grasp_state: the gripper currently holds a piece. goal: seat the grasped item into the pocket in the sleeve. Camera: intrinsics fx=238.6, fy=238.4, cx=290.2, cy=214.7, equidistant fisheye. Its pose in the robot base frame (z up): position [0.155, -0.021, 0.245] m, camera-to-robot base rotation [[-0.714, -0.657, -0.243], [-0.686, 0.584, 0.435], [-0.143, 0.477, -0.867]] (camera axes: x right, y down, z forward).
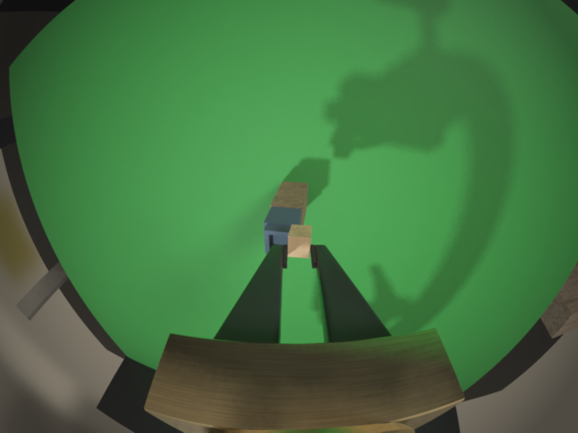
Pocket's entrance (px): (278, 243)
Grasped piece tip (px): (301, 234)
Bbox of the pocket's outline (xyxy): [268, 234, 288, 252]
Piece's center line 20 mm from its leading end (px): (299, 246)
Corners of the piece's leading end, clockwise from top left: (291, 224), (311, 225), (310, 244), (291, 242)
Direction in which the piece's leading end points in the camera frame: [0.12, -0.30, 0.95]
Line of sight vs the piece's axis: 23°
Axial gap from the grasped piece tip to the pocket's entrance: 8.7 mm
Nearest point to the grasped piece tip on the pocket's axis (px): (276, 250)
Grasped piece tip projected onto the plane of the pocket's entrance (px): (302, 227)
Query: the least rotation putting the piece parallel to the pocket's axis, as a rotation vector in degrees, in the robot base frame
[-9, -7, 0]
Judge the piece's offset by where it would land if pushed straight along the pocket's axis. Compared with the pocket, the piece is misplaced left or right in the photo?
Right
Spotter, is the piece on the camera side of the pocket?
Yes
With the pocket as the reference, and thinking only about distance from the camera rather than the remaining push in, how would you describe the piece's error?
Closer to the camera than the target
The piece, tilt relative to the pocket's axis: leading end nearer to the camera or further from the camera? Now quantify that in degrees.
Further, 11°
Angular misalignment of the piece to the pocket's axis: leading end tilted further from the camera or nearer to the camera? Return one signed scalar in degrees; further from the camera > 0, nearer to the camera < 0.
11
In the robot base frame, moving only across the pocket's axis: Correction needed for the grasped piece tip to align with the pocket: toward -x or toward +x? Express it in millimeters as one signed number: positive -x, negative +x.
-1.8
